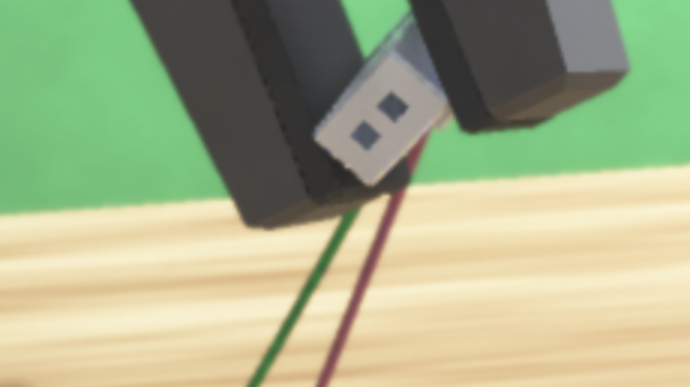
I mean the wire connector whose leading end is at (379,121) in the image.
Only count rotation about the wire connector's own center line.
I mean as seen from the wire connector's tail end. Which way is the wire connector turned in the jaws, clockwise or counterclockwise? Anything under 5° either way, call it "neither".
clockwise
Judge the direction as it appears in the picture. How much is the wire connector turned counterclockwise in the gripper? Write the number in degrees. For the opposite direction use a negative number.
18
